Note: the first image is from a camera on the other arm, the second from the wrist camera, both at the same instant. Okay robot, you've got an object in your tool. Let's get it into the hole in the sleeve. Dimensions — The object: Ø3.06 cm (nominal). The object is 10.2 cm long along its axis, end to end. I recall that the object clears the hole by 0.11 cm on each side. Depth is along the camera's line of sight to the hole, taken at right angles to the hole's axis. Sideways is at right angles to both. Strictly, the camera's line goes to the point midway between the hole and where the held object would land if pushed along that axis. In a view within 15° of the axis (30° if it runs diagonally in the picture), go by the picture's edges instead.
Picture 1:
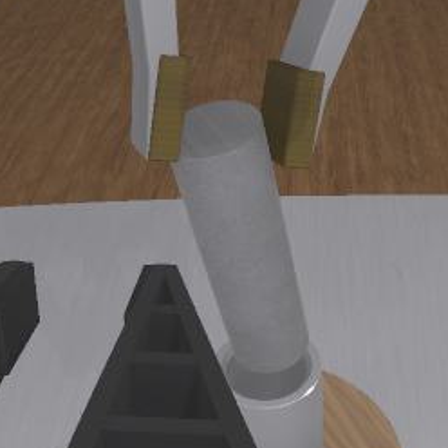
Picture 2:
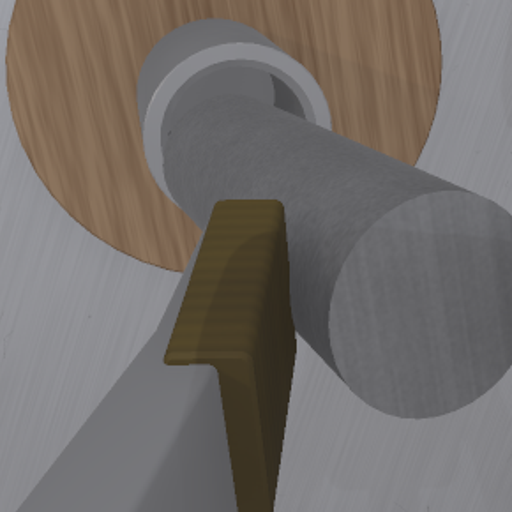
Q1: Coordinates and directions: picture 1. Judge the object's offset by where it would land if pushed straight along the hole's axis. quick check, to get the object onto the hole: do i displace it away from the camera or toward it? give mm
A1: toward the camera, 4 mm
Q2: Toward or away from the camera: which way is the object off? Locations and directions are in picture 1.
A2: Away from the camera
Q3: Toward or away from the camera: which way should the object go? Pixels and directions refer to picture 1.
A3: Toward the camera
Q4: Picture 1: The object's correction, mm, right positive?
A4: -3 mm
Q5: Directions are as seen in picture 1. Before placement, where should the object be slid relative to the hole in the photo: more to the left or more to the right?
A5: It should be slid more to the left.
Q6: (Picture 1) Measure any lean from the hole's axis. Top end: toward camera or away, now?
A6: toward
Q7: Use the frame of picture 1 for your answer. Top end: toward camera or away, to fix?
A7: away
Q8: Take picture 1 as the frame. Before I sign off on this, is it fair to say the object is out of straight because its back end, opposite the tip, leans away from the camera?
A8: No
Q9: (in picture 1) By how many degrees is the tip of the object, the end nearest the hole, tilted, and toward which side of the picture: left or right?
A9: 7° to the right
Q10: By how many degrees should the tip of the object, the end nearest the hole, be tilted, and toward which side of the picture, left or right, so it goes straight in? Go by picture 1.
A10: 7° to the left
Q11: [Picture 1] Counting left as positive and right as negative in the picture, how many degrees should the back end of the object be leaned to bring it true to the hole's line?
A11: -7°
